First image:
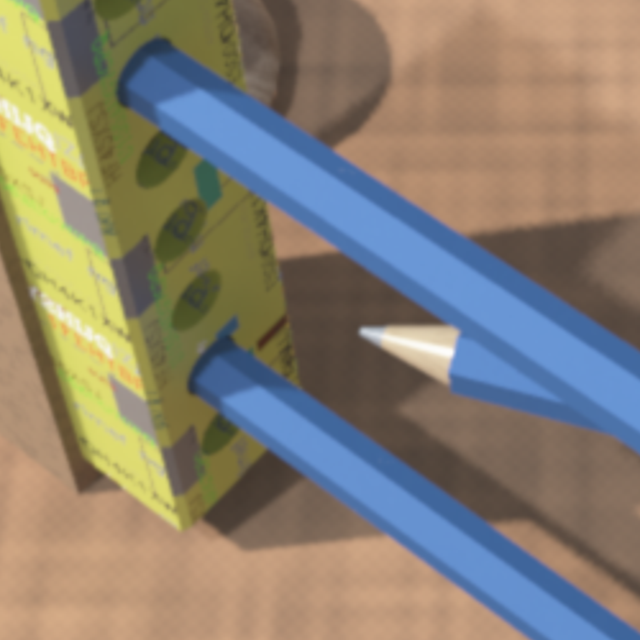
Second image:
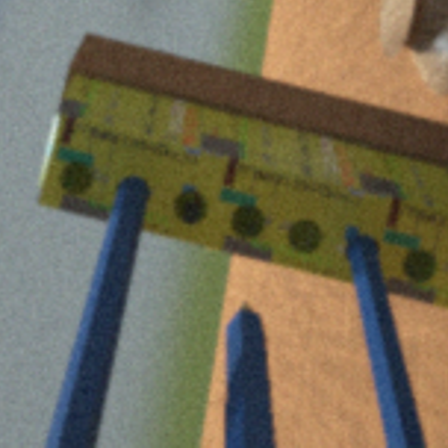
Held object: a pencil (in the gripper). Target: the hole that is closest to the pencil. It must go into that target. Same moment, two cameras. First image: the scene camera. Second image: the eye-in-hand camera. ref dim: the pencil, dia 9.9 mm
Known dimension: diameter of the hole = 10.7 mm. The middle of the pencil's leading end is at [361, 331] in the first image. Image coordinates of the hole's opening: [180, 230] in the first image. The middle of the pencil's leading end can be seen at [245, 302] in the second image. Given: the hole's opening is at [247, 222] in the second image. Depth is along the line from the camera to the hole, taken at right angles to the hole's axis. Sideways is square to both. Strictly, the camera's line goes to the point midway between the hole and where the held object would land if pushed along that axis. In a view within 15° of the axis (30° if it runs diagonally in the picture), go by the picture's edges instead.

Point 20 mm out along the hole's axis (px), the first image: [285, 303]
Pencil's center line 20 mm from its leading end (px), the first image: [498, 366]
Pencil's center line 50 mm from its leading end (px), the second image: [250, 430]
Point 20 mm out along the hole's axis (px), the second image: [248, 275]
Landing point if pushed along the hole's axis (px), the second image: [245, 213]
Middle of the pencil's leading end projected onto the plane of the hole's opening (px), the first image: [191, 213]
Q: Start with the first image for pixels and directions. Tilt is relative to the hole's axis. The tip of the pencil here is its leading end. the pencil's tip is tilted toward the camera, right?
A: yes
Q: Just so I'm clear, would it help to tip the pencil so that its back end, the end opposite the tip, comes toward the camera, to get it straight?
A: Yes
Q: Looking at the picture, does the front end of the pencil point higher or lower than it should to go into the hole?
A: lower
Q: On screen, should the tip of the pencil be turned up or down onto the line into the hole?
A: up
